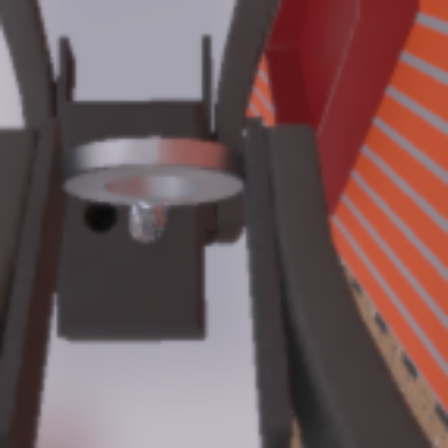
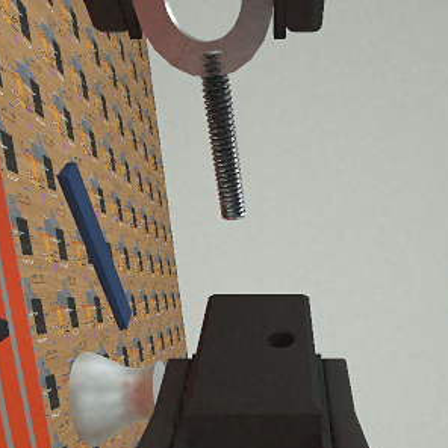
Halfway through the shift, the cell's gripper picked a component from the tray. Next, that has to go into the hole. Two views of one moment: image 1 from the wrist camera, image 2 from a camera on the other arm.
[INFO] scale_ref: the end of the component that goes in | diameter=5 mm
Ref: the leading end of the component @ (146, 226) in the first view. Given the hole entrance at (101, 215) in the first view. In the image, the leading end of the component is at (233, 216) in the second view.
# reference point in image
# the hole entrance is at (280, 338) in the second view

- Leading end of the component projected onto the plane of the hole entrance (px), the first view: (153, 250)
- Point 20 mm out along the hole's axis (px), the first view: (88, 192)
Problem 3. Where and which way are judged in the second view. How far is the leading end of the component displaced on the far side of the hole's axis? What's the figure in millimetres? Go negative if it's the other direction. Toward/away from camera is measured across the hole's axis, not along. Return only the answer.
6.6
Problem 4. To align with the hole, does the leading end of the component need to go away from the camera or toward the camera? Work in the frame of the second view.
Toward
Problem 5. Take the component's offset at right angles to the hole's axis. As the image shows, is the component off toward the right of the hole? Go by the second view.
No
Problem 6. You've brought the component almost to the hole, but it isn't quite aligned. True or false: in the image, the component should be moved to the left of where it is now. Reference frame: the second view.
False
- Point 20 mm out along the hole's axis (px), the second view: (280, 254)
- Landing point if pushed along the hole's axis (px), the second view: (240, 322)
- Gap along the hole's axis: 25.1 mm
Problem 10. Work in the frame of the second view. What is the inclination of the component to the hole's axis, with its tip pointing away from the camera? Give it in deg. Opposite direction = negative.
0.2
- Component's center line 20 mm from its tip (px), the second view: (217, 99)
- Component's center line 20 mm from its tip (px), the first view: (150, 199)
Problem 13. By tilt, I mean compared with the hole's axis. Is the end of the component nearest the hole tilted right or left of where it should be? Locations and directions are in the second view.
right
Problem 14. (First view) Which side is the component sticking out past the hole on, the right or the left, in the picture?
right
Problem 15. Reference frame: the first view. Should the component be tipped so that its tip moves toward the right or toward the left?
Its tip should move toward the right.
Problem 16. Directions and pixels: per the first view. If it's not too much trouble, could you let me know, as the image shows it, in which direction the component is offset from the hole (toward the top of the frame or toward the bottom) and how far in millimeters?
Toward the bottom of the frame, 6.2 mm
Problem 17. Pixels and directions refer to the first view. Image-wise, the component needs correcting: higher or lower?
Higher
